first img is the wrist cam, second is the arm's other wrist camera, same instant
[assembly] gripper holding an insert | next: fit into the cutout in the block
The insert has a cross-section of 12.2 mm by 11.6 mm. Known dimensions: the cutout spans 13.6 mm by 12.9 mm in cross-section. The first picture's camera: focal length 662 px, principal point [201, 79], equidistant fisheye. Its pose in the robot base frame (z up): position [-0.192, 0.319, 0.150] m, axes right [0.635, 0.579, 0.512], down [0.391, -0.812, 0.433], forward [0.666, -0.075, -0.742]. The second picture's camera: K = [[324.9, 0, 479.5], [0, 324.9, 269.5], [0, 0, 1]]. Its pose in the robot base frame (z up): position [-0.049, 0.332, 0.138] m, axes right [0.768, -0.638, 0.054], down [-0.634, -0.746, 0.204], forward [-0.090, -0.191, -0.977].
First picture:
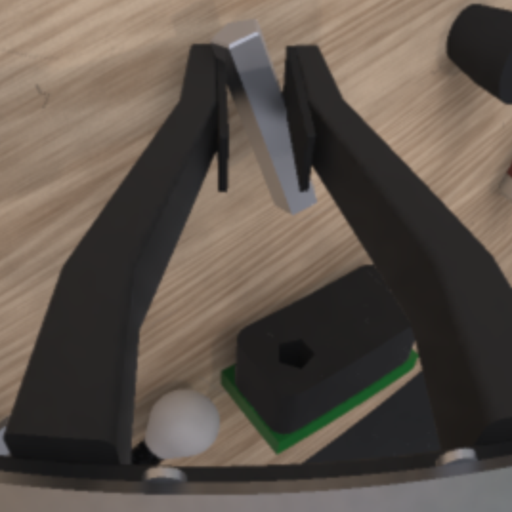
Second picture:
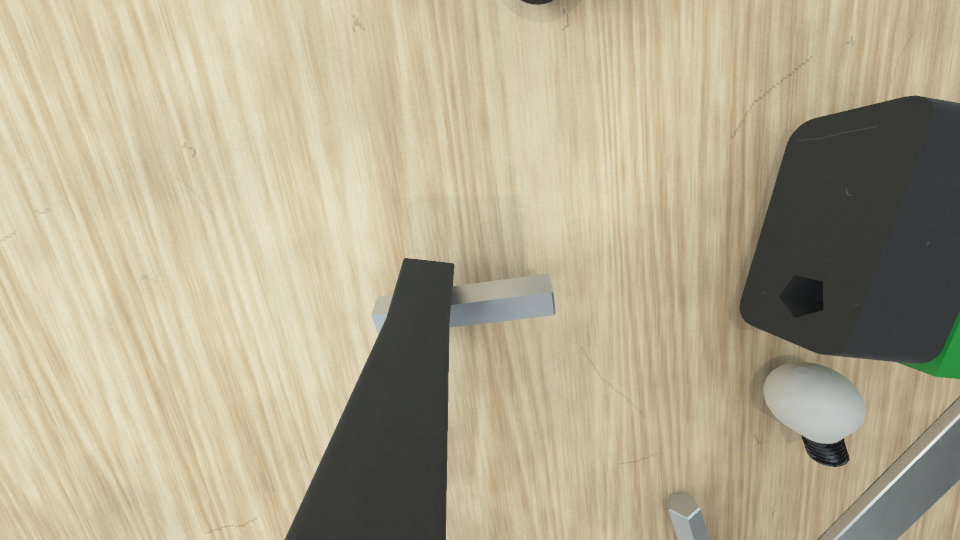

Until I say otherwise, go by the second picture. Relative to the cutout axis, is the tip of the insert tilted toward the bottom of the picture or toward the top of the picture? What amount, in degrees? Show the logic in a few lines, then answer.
Tip at [552, 294]
50 mm back along its center line: [392, 314]
If it were straight, that would be at [380, 275]
The difference has a component of 41.1 px toward the bottom of the picture
At about 3.35 px/mm, that's 41.1 / 3.35 = 12.3 mm
Its rear end leans asin(12.3 / 50) = 14° that way, so its tip points toward the top of the picture
=> 14° up
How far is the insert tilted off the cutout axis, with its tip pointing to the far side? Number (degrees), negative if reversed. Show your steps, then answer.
If it were straight, the insert would be seen about 73° from end-on
It's seen about 86° from end-on
Its rear end leans 86 - 73 = 13° to the far side, so its tip points to the near side
=> -13
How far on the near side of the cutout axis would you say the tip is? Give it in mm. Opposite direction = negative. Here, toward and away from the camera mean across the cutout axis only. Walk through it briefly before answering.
The second picture: tip at [552, 294], cutout at [801, 296]
The first picture: tip at [297, 200], cutout at [295, 353]
Let g be the gap along the axis, d the offset away from the second picture's camera, and s the offset downward in the second picture
s ≈ 7.9 mm
In the second picture it looks 51.6 mm out along the axis: 0.65 g + 0.76 d - 0.03 s = 51.6
In the first picture it looks -5.3 mm across the axis (right is positive): -0.82 d - 0.57 s = -5.3
Solving: g = 78.6 mm, d = 1.0 mm
=> -1.0
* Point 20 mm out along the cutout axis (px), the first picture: [300, 319]
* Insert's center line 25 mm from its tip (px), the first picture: [272, 129]
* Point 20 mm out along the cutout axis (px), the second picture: [742, 289]
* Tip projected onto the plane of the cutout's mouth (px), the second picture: [796, 321]
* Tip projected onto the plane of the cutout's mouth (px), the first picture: [278, 364]
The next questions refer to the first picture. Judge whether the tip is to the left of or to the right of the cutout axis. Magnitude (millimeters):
5.4 mm left
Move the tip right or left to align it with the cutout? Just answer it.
Right
